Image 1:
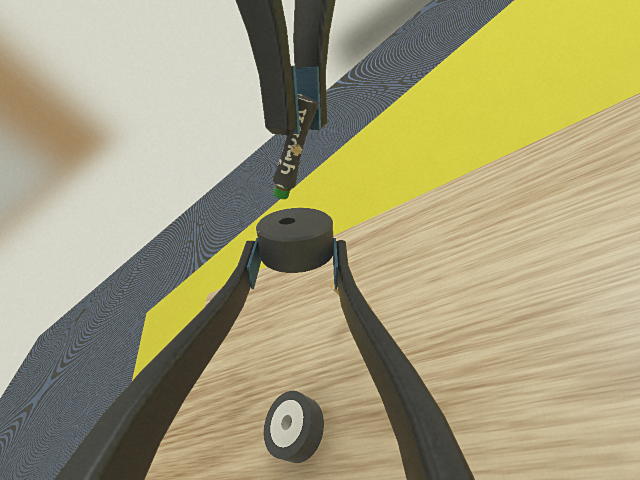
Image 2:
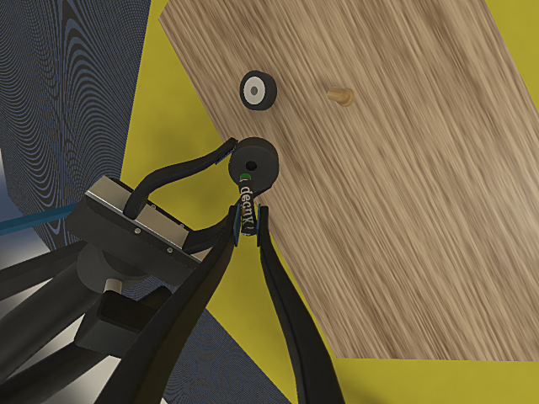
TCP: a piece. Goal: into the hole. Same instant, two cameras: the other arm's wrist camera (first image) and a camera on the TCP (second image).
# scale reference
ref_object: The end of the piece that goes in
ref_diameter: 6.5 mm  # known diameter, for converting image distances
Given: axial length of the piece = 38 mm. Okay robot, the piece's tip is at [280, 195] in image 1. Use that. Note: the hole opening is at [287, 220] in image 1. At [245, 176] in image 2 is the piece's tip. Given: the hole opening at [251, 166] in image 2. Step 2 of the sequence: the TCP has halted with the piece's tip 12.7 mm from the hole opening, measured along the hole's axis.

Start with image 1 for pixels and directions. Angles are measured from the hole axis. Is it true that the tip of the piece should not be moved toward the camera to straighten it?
No
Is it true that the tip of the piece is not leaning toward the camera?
Yes
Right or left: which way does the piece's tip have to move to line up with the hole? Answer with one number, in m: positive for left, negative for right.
-0.0016
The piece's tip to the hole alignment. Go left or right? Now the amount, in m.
Right, 0.0016 m
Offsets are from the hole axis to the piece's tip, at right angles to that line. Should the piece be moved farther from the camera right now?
Yes
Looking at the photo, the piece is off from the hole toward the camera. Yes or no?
Yes
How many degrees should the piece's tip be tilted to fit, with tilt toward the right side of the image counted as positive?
19°
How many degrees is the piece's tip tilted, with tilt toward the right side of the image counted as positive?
-19°
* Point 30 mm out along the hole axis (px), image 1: [279, 151]
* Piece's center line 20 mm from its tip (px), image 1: [292, 149]
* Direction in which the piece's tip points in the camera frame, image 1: [-0.30, 0.78, 0.55]
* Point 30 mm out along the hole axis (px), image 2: [247, 190]
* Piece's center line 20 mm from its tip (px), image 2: [247, 203]
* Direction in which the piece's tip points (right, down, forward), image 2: [-0.13, -0.81, 0.57]
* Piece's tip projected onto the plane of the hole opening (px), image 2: [247, 167]
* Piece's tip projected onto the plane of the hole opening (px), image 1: [283, 223]
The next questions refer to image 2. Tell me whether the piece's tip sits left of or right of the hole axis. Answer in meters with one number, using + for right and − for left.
-0.0025
